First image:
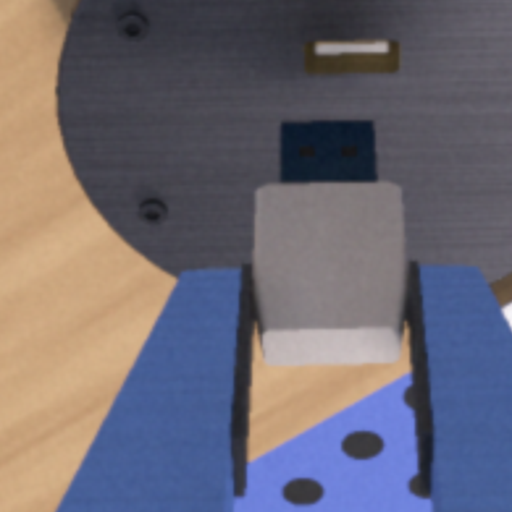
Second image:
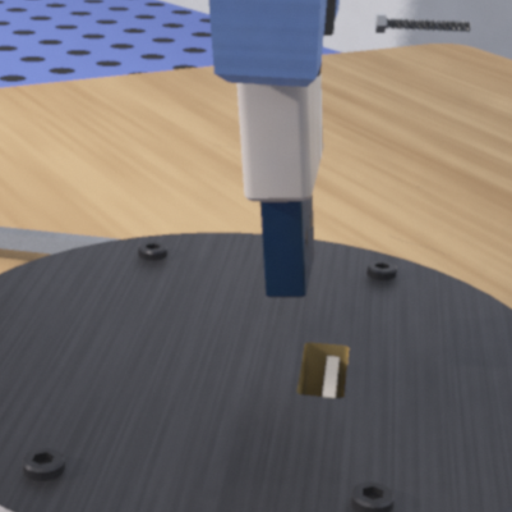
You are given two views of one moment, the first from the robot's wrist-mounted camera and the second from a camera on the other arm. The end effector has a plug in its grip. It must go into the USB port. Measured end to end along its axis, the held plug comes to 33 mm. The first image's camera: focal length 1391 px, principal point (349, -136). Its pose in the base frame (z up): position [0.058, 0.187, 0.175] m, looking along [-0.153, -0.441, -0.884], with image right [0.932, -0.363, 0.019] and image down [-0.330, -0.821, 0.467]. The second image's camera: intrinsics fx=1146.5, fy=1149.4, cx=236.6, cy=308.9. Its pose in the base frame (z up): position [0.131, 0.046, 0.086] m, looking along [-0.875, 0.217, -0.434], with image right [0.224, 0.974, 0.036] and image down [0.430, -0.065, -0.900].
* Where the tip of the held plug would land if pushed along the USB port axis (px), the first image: (327, 86)
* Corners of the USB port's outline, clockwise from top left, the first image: (303, 42), (400, 40), (400, 72), (304, 74)
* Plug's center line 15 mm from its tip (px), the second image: (284, 149)
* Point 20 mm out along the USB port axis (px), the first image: (355, 154)
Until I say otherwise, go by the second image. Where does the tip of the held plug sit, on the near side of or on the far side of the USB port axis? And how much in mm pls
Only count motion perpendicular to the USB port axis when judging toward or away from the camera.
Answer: 4 mm to the far side
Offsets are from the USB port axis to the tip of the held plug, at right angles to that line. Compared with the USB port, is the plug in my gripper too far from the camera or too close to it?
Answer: It's too far from the camera.
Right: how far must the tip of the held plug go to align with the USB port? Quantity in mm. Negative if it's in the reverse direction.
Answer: 4
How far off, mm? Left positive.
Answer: 4 mm
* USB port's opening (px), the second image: (323, 369)
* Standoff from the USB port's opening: 10 mm
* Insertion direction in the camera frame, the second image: [-0.04, 0.90, 0.43]
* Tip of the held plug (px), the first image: (327, 131)
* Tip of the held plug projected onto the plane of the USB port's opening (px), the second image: (286, 351)
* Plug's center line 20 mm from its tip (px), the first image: (329, 253)
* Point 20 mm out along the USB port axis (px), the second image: (336, 204)
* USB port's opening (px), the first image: (352, 57)
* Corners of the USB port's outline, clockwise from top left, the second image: (305, 341), (349, 345), (344, 399), (296, 394)
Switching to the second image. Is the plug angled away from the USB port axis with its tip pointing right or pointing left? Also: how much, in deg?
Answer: 6 degrees right
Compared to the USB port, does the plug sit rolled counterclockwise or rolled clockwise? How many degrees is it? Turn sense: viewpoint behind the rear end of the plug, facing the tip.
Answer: 1 degree clockwise
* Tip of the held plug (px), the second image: (291, 275)
